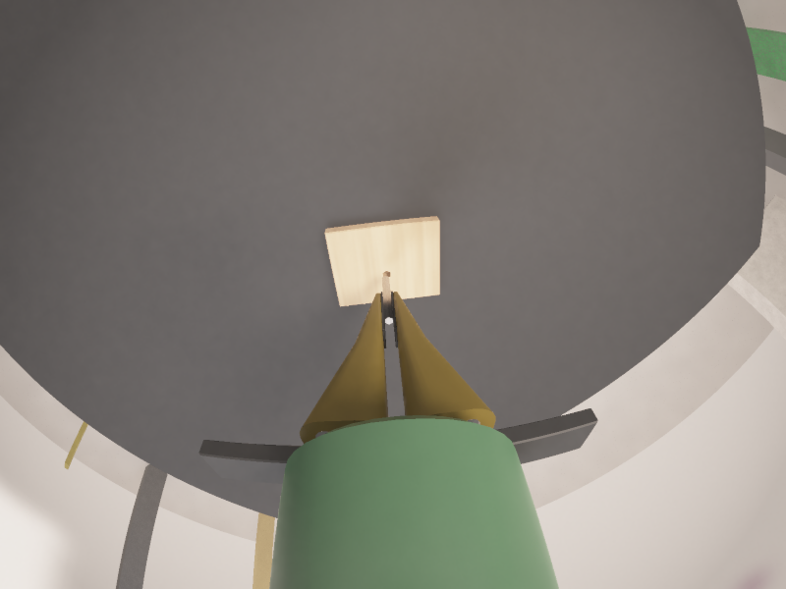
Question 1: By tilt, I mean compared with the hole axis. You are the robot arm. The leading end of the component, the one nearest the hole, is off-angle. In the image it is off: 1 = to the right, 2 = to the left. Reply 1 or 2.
1
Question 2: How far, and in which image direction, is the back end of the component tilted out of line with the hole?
2° to the left
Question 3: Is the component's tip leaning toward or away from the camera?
It's leaning away from the camera.
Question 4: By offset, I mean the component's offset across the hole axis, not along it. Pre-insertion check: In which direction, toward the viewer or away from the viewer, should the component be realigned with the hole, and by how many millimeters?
Away from the viewer, 3.3 mm
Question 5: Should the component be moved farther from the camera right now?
Yes
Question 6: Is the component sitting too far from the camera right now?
No
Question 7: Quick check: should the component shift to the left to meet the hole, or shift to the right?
It should shift to the right.
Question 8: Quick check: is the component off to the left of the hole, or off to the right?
It's off to the left.
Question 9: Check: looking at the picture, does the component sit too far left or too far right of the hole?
Too far left
